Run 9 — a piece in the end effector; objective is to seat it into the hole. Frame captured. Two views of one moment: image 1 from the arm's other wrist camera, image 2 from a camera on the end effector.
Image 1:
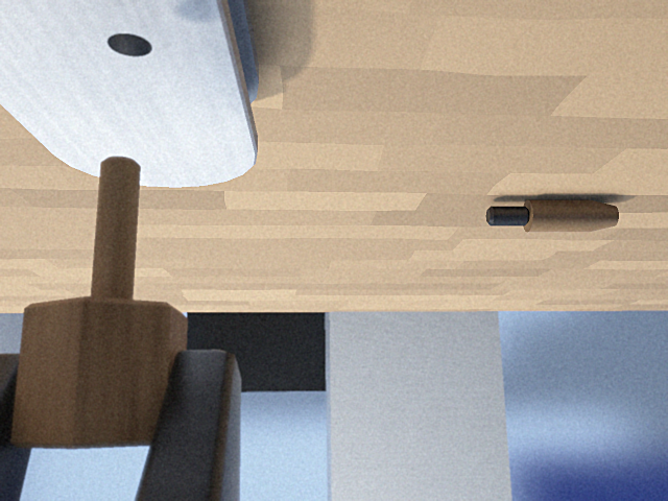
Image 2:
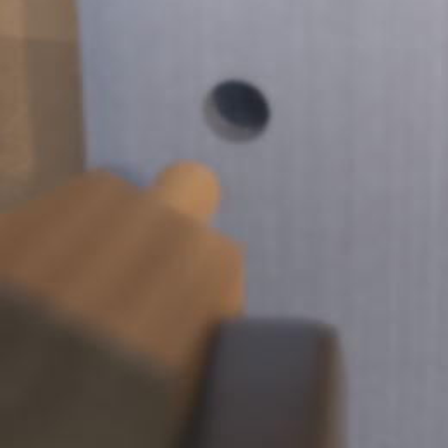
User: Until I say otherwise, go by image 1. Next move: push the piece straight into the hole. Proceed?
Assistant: Yes. It's lined up and straight, so slide it straight in.
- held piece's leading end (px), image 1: (121, 161)
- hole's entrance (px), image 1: (129, 45)
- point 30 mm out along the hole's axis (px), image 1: (111, 314)
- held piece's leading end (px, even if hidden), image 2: (188, 189)
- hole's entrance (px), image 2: (236, 111)
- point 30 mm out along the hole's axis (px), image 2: (107, 307)
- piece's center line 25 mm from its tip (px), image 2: (46, 403)
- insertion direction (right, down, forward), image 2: [0.00, -0.32, 0.95]
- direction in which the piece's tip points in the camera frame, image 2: [0.00, -0.32, 0.95]
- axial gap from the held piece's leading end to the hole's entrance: 14 mm
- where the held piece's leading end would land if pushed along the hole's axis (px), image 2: (237, 115)
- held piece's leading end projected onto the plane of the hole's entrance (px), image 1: (129, 44)
